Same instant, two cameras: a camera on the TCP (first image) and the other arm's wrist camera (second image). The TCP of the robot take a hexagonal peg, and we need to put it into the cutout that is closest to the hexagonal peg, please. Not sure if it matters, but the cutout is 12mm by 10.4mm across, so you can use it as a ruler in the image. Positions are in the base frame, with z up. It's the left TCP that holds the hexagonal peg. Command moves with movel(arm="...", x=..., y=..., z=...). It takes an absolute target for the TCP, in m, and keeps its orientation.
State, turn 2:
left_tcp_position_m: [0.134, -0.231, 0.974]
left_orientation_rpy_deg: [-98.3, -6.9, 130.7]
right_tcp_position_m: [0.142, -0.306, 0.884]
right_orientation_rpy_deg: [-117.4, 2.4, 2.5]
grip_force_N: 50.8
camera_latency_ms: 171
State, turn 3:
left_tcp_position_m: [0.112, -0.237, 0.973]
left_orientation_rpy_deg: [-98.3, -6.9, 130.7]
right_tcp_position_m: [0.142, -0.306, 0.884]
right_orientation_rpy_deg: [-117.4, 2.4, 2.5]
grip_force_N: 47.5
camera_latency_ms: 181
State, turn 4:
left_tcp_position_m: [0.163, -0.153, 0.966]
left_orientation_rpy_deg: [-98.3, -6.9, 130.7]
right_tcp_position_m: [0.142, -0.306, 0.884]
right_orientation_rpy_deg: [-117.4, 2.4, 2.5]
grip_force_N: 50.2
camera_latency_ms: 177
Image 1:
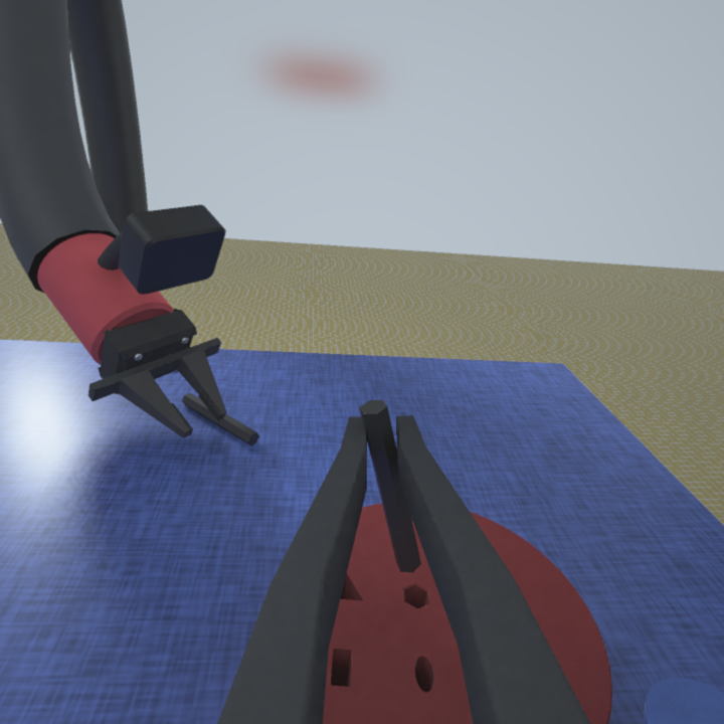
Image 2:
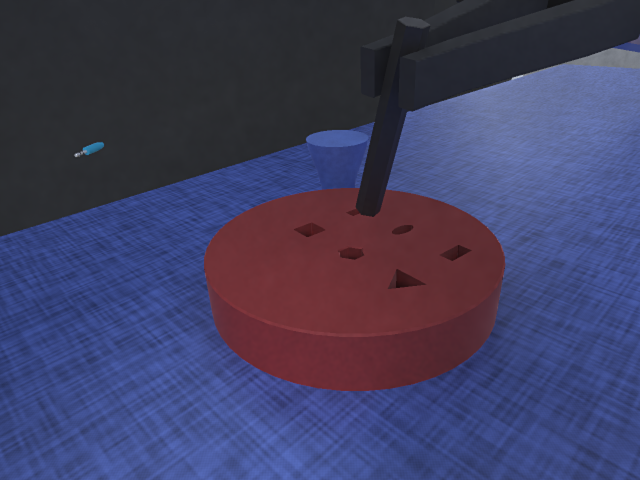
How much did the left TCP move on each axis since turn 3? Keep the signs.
[0.051, 0.084, -0.007]
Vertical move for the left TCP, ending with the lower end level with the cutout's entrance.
movel(arm="left", x=0.163, y=-0.153, z=0.944)
